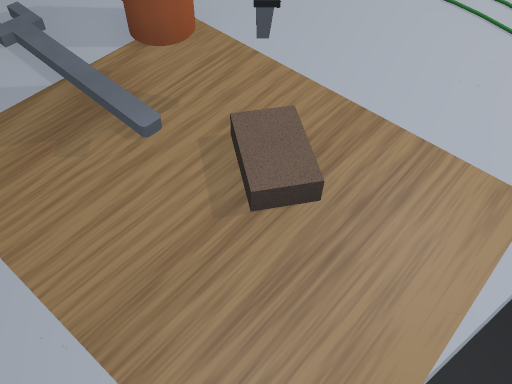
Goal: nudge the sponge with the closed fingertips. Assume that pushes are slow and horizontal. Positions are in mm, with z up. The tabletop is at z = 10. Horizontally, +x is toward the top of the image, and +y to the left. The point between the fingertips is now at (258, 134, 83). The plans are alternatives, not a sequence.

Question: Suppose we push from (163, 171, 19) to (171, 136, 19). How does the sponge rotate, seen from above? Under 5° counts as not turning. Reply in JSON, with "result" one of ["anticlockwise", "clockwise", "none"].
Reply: {"result": "clockwise"}

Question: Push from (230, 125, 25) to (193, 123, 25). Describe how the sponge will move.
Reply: It slides along with almost no turn.

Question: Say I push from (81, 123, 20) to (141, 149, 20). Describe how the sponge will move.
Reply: It slides, and turns clockwise by about 30° (seen from above).

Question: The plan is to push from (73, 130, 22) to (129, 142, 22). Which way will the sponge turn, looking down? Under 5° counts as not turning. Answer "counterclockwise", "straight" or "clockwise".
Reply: clockwise

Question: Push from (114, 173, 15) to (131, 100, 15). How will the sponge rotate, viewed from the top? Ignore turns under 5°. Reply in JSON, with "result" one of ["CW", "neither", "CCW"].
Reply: {"result": "CCW"}

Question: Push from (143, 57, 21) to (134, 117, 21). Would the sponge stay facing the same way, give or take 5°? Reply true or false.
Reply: false
